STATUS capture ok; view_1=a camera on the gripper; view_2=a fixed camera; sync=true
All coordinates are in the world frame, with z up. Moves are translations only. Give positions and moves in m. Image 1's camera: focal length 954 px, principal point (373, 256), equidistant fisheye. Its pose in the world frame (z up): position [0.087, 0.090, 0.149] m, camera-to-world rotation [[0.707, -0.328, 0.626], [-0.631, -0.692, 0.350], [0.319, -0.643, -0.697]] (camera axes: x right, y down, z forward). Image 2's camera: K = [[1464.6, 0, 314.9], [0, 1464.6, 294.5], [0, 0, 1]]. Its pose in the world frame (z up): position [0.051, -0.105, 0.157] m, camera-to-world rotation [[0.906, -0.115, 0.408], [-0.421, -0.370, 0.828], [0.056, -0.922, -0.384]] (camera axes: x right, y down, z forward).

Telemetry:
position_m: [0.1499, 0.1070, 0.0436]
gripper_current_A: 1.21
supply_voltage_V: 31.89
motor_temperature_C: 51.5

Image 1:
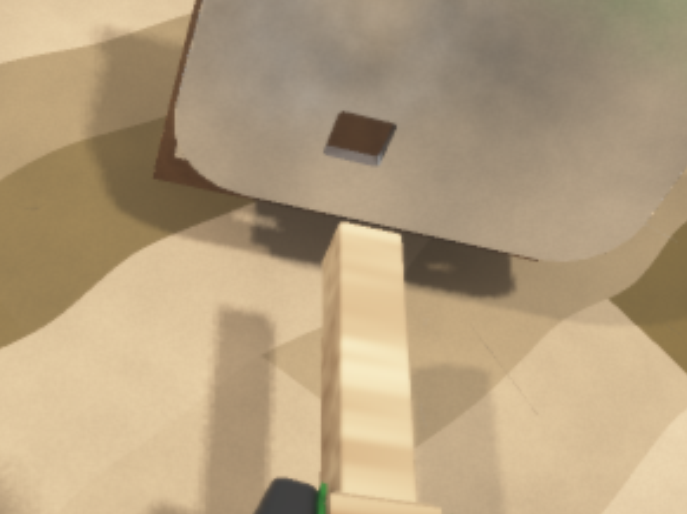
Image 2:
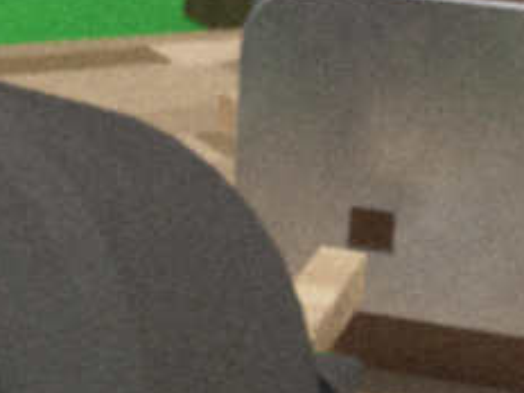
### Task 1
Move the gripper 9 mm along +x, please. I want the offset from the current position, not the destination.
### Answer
[0.0090, 0.0000, 0.0000]

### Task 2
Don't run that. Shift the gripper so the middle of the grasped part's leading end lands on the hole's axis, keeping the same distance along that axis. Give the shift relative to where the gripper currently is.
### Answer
[0.0000, 0.0000, 0.0002]
